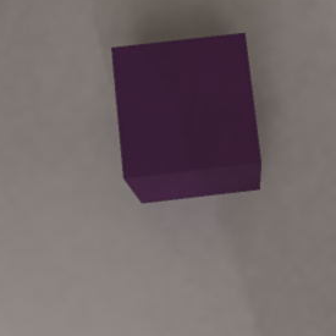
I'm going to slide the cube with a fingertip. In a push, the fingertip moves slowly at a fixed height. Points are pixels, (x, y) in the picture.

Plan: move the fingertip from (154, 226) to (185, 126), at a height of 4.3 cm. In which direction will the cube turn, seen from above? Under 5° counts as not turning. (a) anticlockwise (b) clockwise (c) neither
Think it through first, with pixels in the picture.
In the picture, it goes mostly up.
The center of mass is at (190, 123). Projected to the push's height, it's at (187, 111).
The push's line passes through the center of mass.
Pushing up, through the center of mass, slides it with almost no turn.
Answer: c
